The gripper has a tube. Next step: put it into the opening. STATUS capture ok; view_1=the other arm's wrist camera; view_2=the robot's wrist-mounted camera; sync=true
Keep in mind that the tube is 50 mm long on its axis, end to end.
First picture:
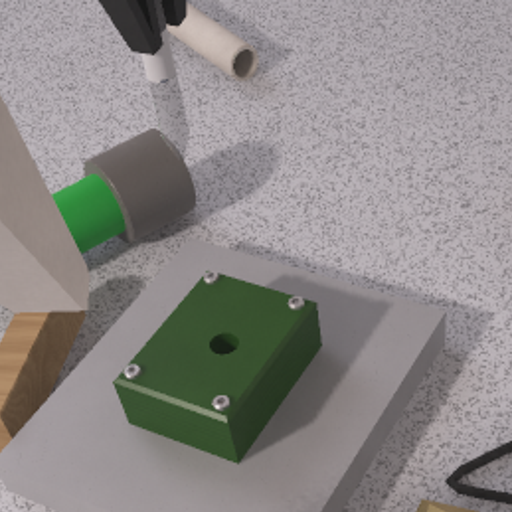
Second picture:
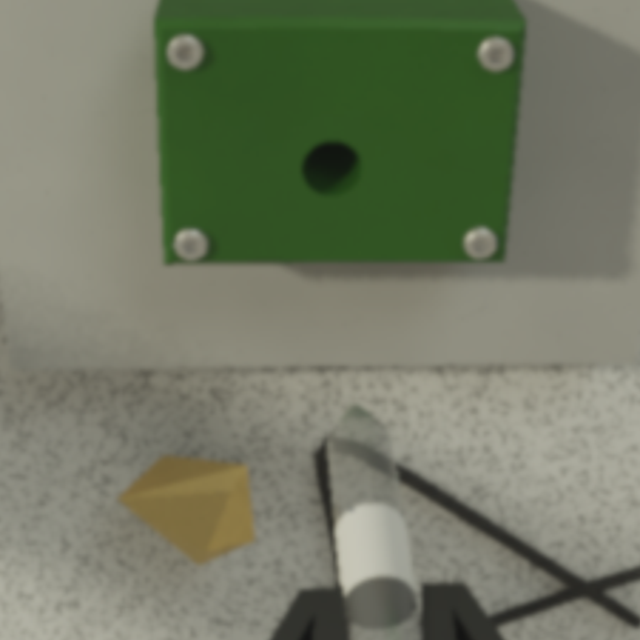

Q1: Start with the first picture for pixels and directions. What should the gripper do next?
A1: Move the tube 1 mm away from the camera. Then guide it straight in.
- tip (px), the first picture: (180, 157)
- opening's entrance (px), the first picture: (224, 343)
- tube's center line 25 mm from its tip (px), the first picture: (161, 73)
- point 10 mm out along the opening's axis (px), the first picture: (219, 322)
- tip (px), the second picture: (355, 410)
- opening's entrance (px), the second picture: (331, 168)
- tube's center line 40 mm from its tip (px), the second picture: (382, 620)
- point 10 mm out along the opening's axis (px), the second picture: (334, 192)
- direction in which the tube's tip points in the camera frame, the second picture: [-0.08, -0.58, 0.81]
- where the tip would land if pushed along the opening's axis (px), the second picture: (328, 174)
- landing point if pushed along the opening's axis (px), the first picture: (225, 345)

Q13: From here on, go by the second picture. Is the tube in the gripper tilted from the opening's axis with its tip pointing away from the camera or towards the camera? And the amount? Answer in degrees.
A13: 0°
